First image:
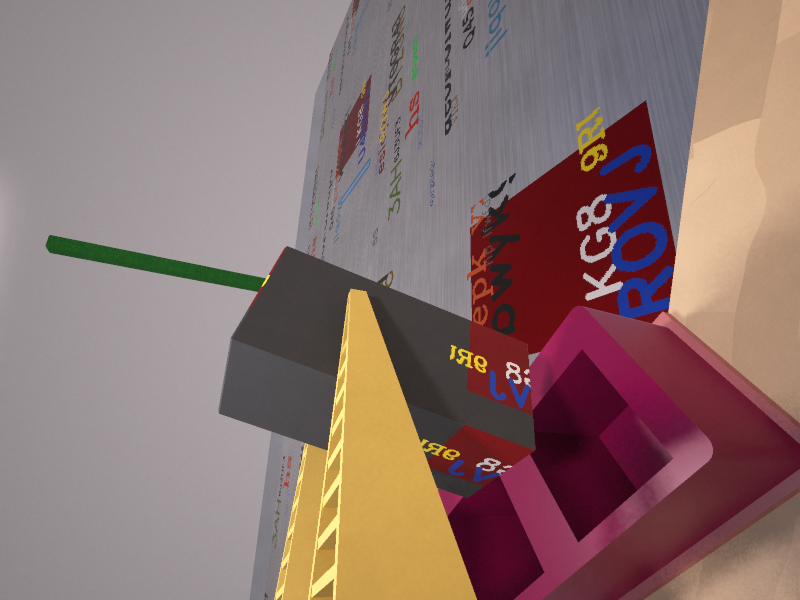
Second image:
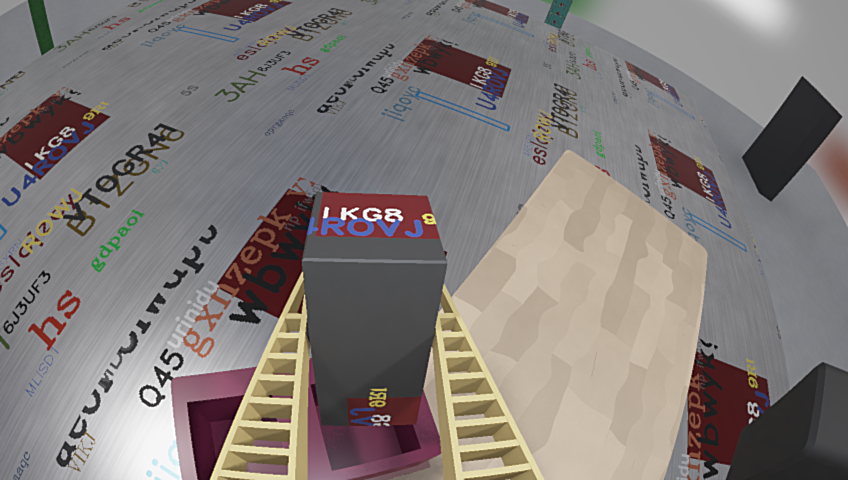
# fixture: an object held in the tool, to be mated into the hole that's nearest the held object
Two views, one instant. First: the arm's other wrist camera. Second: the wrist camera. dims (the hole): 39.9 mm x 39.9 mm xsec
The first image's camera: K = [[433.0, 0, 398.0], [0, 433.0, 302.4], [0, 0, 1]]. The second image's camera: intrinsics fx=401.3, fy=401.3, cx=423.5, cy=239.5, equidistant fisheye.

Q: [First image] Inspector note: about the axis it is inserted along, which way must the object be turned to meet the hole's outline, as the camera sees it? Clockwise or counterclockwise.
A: counterclockwise
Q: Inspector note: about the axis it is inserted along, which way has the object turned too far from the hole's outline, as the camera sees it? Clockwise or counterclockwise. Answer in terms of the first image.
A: clockwise
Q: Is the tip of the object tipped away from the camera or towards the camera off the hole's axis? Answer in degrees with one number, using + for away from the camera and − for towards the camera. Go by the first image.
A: -12.5
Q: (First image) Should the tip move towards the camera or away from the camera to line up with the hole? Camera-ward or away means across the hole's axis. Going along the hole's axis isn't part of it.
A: towards
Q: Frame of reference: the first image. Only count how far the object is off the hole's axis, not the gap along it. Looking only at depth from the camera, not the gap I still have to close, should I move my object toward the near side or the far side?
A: Toward the near side.
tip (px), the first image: [498, 421]
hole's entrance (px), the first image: [580, 441]
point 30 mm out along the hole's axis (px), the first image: [501, 436]
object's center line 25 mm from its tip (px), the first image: [419, 391]
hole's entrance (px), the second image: [364, 417]
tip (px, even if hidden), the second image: [367, 388]
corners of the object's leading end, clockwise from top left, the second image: [326, 356], [405, 356], [414, 423], [323, 425]
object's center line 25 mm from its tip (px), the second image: [368, 346]
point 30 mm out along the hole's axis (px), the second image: [371, 400]
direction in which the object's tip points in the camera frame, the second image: [-0.11, 0.83, 0.55]
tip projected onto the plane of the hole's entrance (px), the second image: [361, 406]
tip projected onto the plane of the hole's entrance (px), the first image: [570, 427]
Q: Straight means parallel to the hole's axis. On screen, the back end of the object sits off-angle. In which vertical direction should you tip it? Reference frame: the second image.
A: Down
